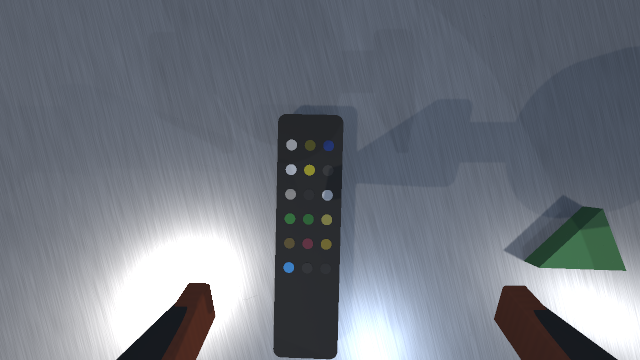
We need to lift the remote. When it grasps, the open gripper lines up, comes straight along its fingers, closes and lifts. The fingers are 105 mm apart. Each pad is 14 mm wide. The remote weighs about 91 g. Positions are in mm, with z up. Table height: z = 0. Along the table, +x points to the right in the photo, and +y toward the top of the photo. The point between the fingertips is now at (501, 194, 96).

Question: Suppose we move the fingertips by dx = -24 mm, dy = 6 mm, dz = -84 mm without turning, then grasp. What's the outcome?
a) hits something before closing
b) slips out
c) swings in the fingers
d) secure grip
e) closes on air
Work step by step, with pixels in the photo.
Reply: Open fingertips: (227, 235) and (383, 235)
Their height above the table: 12 mm
Way in: clear.
The fingers overlap it by 8 mm from their tips.
Width at the pads: 42 mm
Once gripped, the pads press on it head-on.
Weight: about 91 g
Center of mass: (308, 234)
The pads can hold that.
Answer: d

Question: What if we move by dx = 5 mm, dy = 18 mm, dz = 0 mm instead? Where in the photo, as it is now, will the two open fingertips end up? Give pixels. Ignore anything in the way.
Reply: (225, 251) and (510, 252)

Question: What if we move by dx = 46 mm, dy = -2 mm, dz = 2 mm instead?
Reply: (335, 310) and (631, 313)

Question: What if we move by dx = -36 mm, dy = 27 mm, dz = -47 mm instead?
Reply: (181, 211) and (375, 212)
